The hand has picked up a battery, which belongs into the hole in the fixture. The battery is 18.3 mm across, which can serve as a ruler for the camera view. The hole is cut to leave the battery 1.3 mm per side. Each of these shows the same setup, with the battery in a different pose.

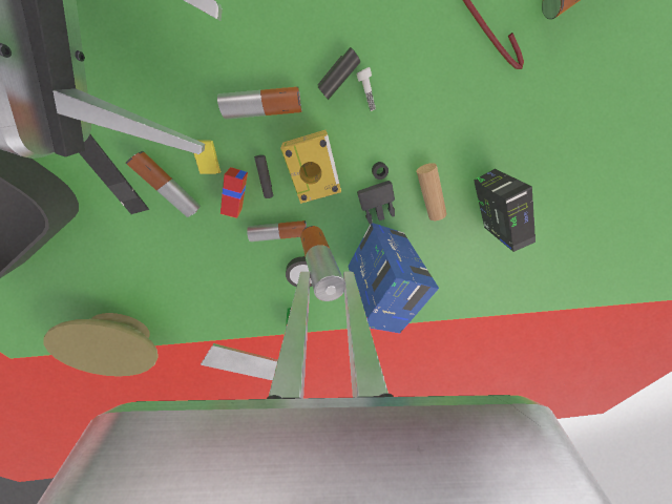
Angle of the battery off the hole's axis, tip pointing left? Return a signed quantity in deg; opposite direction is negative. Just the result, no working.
8.1

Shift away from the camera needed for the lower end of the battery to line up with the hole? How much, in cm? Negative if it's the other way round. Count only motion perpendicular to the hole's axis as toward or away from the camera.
-2.97
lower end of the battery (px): x=312, y=236
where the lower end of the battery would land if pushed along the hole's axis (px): x=310, y=203

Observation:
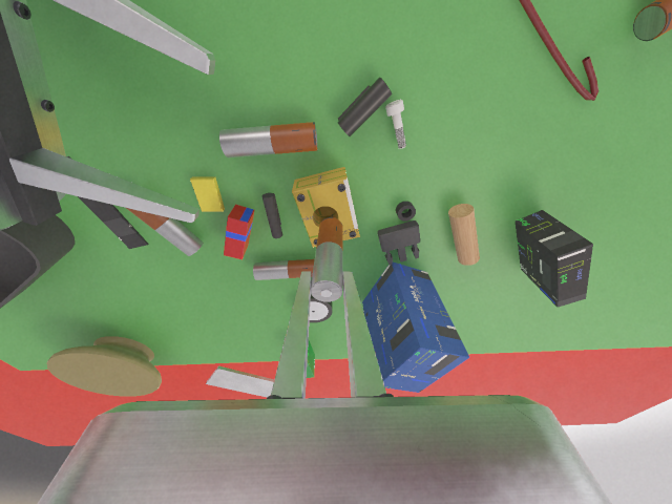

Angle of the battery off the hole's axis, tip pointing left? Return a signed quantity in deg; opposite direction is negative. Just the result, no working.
-3.9

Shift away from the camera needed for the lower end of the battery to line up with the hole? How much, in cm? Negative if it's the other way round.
-0.28
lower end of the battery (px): x=331, y=227
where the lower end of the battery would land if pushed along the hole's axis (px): x=330, y=220

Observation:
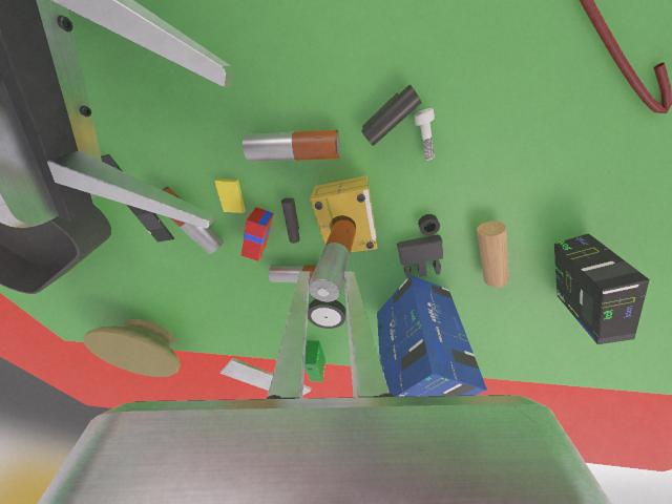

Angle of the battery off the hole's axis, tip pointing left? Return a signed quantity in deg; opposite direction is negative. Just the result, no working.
-7.2

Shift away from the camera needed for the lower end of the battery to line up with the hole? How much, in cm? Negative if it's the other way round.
-0.09
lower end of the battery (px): x=344, y=229
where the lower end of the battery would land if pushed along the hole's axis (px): x=344, y=228

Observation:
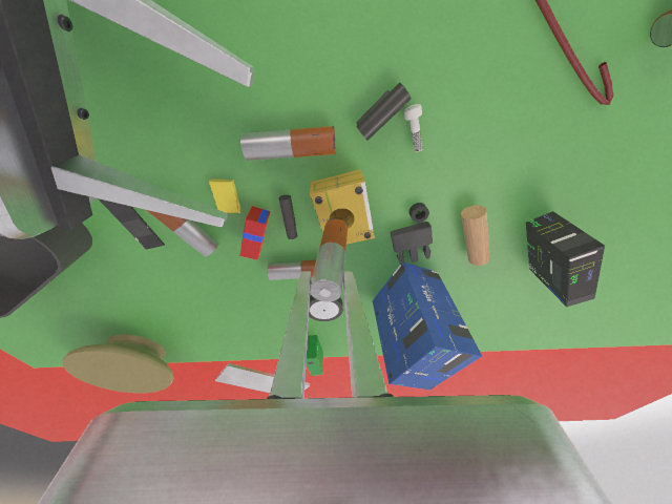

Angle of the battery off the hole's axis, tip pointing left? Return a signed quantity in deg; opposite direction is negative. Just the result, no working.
-7.7

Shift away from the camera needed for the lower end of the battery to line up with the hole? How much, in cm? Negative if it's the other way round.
0.00
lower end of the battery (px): x=336, y=228
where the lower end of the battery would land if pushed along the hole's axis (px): x=335, y=220
